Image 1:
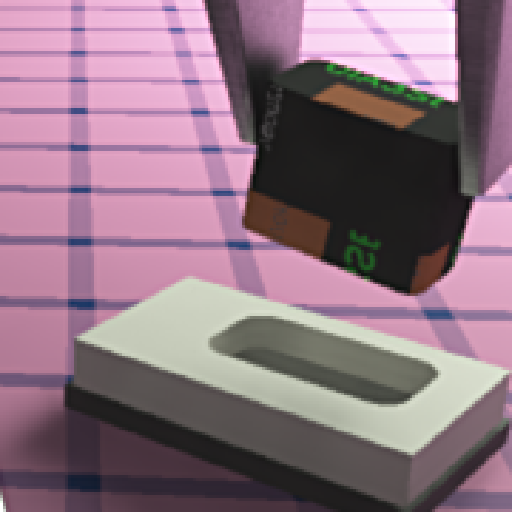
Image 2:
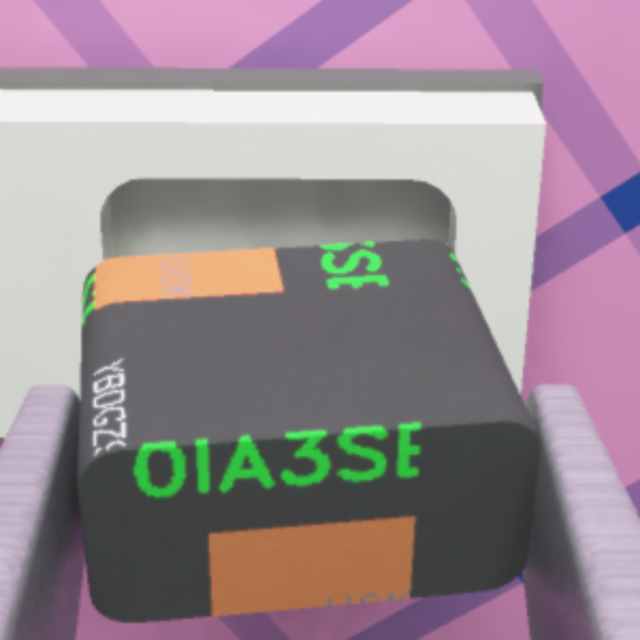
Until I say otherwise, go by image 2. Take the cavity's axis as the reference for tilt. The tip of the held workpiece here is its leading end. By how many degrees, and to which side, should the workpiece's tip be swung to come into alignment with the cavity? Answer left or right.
9 degrees, right

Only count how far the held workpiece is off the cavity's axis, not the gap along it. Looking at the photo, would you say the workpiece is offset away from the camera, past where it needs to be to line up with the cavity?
No

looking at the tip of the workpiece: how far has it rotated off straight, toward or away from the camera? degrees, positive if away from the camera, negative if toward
-3°

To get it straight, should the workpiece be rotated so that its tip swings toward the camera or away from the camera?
Away from the camera
